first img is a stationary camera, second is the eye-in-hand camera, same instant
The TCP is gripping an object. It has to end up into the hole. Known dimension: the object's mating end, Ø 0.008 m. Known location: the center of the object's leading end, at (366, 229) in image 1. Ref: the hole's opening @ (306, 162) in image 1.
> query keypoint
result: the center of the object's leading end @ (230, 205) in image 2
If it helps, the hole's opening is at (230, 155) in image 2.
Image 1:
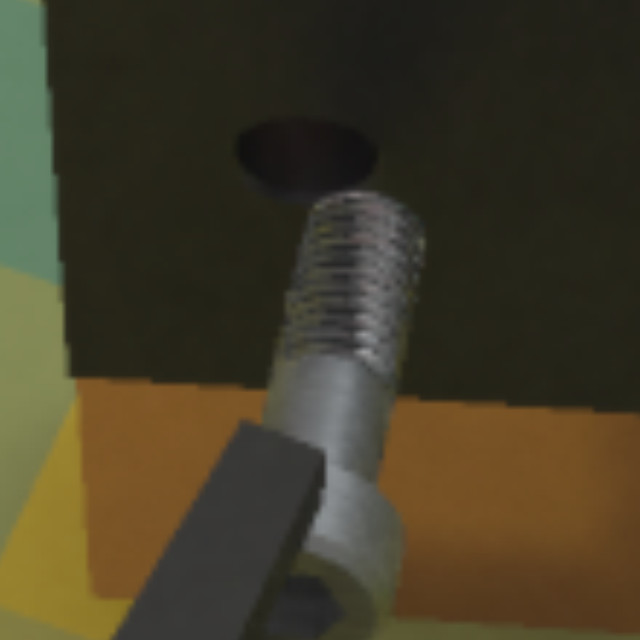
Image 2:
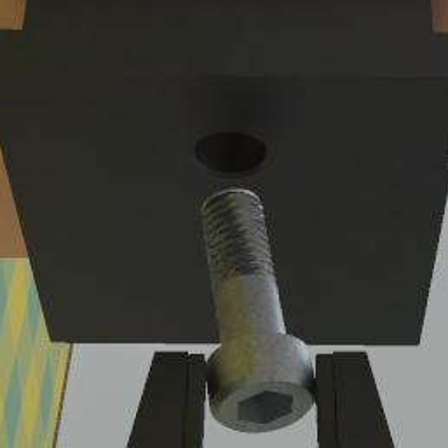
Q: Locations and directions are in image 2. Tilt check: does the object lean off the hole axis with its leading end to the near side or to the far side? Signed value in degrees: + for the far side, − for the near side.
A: +6
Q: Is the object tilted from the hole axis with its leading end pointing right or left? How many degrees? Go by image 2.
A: Left, 9°
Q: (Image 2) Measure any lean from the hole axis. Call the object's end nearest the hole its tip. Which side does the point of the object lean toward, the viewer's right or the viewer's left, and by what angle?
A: The viewer's left, 9°
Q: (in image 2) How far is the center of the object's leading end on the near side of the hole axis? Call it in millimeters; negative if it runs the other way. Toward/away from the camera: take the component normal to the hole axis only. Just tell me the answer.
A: -4.2
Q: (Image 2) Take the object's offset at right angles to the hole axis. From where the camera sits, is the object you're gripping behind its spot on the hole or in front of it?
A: Behind
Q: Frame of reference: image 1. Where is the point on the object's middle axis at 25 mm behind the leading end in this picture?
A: (299, 543)
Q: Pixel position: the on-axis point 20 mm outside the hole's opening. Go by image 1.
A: (283, 436)
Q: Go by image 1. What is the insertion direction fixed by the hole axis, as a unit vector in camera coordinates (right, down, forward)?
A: [0.07, -0.74, 0.67]
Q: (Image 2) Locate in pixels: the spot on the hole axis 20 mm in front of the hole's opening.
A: (225, 294)
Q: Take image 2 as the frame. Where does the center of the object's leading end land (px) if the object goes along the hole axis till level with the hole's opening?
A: (231, 174)
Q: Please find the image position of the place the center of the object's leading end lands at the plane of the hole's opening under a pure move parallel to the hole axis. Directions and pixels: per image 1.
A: (371, 165)
